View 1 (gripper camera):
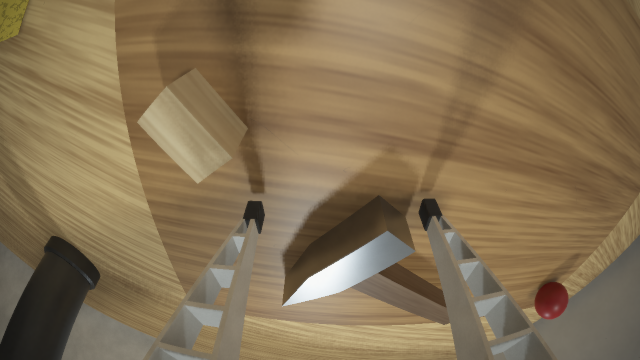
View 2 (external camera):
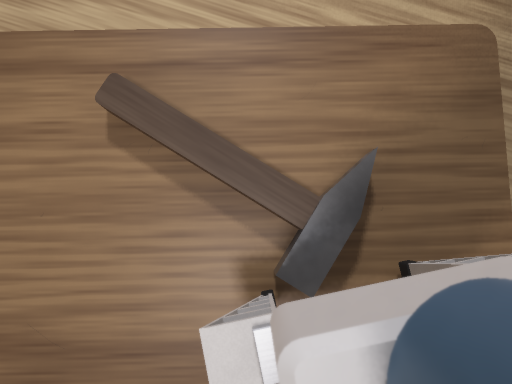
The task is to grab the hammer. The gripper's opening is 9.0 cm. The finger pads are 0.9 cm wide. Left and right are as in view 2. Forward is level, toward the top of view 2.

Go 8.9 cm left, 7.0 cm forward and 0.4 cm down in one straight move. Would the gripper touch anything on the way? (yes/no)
yes
